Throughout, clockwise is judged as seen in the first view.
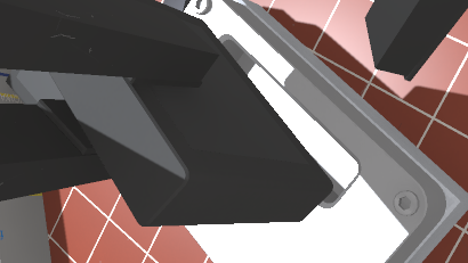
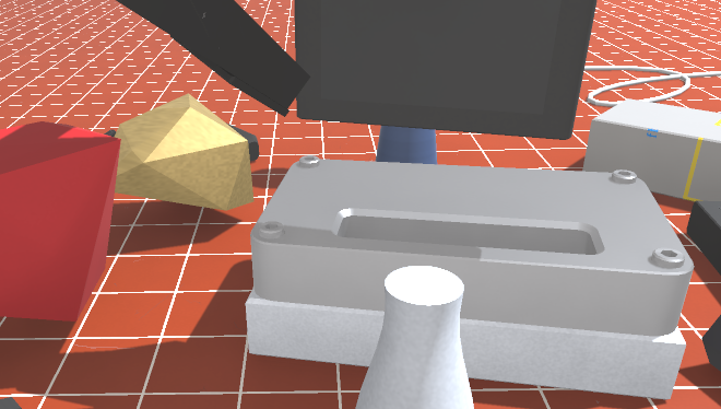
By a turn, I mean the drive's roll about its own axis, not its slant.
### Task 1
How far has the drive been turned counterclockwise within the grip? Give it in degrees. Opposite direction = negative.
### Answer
-5
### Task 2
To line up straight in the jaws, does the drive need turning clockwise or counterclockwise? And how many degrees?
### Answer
Counterclockwise, 5 deg
